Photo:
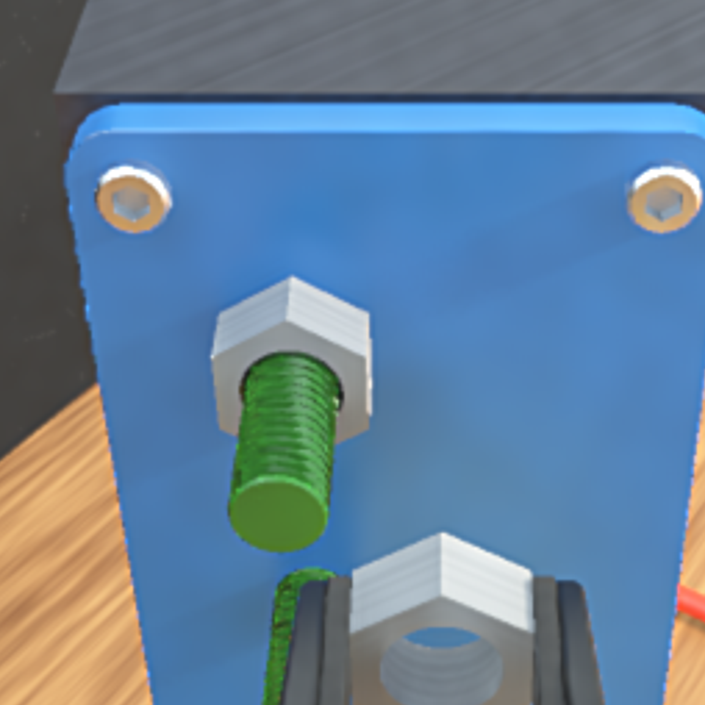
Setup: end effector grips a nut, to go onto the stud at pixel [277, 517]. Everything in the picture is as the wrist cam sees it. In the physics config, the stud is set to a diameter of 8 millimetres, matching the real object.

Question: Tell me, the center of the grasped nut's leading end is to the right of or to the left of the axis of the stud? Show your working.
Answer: Leading end at (441, 605), stud at (277, 517)
Gap along the axis ≈ 8.7 mm
Pushed straight on, it lands at (441, 528)
Its miss has a component of 164.3 px to the right
Scale that way ≈ 12.96 px/mm
Offset = 164.3 / 12.96 = 12.7 mm
Answer: Right
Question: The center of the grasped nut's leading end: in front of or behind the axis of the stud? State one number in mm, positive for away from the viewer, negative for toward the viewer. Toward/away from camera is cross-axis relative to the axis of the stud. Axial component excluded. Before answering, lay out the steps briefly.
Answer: Leading end at (441, 605), stud at (277, 517)
Gap along the axis ≈ 8.7 mm
Pushed straight on, it lands at (441, 528)
Its miss has a component of 1.7 px away from the viewer
Scale that way ≈ 9.85 px/mm
Offset = 1.7 / 9.85 = 0.2 mm
Answer: 0.2
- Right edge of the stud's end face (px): (327, 520)
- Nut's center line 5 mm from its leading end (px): (441, 653)
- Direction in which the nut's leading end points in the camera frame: [0.00, -0.67, 0.74]
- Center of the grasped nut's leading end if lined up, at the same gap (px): (269, 594)
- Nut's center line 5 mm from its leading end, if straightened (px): (441, 653)
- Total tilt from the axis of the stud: 0°
